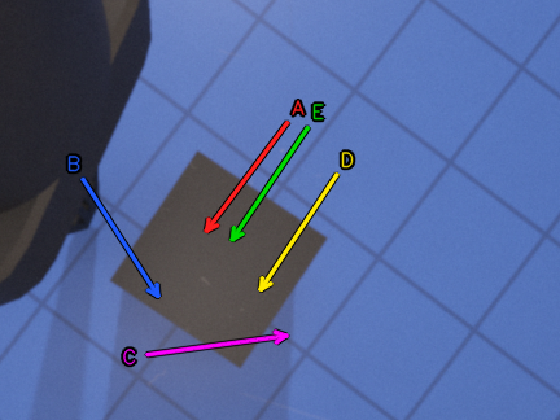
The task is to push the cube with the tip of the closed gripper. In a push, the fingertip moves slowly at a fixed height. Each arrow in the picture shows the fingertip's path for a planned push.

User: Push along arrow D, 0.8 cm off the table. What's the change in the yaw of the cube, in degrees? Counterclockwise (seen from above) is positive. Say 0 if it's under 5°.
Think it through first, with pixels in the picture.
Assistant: The push goes from (336, 174) to (260, 289).
In the picture, it goes mostly down.
The center of mass is at (213, 265). Projected to the push's height, it's at (210, 268).
The push's line passes right of the center of mass.
Pushing down, right of the center of mass, turns it clockwise.
Answer: -41
